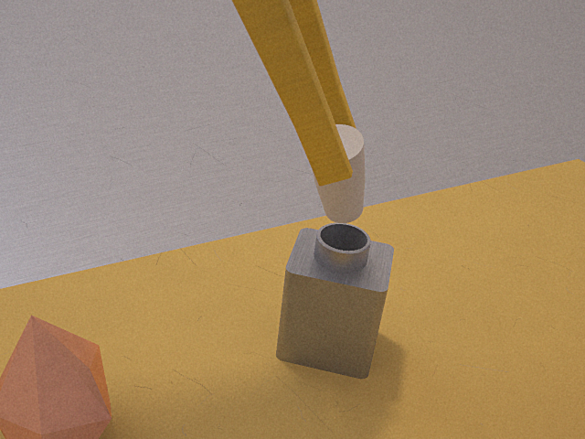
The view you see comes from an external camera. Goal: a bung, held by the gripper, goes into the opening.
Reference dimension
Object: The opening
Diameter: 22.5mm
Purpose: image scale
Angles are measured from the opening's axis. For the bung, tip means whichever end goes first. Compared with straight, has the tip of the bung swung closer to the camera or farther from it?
farther

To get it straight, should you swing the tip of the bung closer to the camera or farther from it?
closer

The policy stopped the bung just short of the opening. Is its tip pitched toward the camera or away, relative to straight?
Its tip is pitched away from the camera.

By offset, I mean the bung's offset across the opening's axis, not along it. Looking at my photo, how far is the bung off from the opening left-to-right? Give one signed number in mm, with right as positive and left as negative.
-2 mm

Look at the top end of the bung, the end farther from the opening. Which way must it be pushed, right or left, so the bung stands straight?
Right

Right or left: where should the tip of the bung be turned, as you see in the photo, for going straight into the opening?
left
